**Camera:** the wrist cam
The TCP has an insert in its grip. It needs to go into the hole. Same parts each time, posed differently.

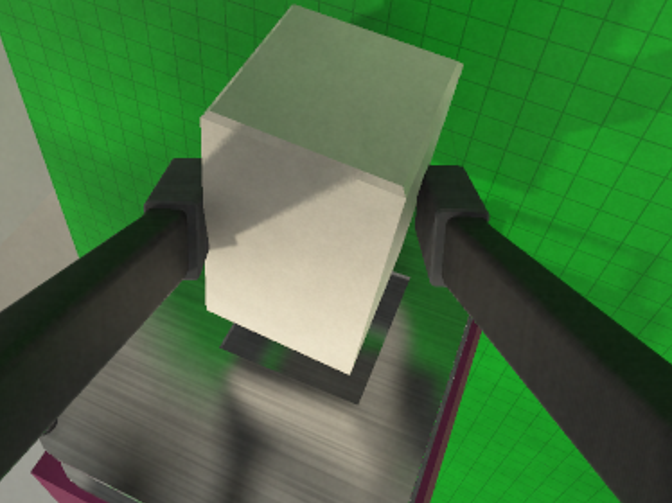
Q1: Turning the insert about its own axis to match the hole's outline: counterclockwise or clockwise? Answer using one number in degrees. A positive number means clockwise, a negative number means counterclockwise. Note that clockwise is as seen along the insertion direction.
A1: +1
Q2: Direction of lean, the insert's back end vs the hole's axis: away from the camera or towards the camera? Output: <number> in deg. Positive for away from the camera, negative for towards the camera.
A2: -4

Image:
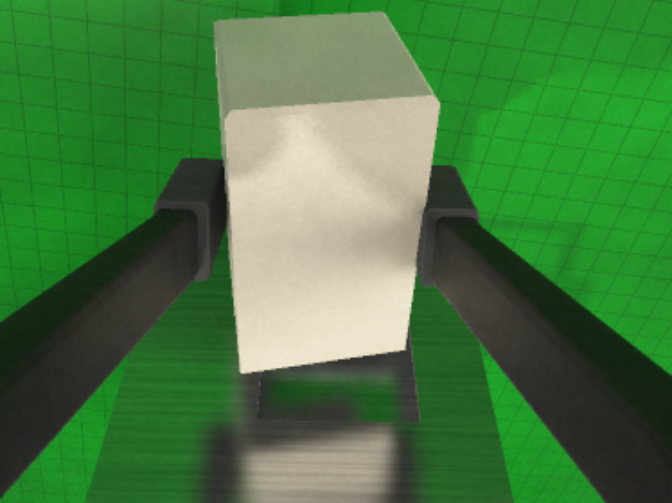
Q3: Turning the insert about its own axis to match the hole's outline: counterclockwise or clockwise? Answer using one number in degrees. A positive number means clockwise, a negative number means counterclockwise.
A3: +11
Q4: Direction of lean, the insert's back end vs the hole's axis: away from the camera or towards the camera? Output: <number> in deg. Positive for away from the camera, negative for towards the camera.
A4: 0

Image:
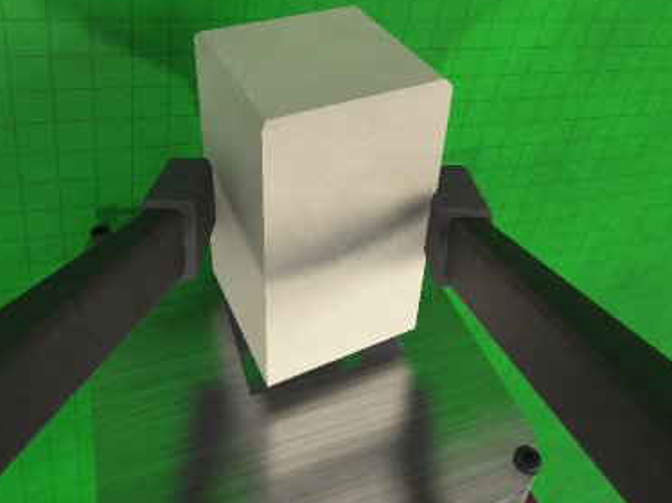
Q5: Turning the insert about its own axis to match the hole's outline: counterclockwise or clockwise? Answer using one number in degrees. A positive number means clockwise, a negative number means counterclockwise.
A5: +7
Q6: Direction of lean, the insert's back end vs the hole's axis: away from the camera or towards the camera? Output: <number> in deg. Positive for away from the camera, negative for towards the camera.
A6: 0

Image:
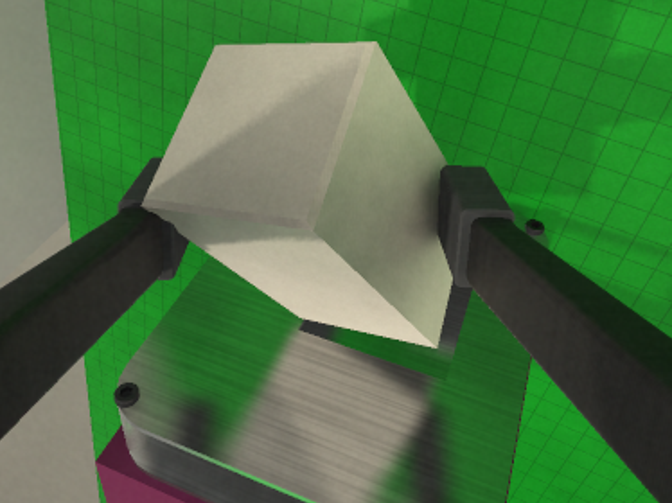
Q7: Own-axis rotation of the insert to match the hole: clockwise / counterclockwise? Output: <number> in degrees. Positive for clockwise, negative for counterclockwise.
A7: -2
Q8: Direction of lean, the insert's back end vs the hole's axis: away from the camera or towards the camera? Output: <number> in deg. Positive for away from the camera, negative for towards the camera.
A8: -25

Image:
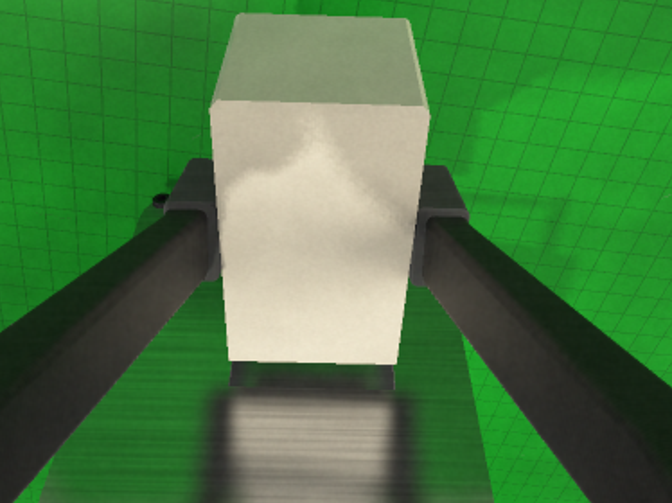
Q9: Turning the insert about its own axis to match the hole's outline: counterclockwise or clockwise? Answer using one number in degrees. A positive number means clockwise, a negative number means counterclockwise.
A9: 0
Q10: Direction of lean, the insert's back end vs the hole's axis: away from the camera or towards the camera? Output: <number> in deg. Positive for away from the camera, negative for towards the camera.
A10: 0
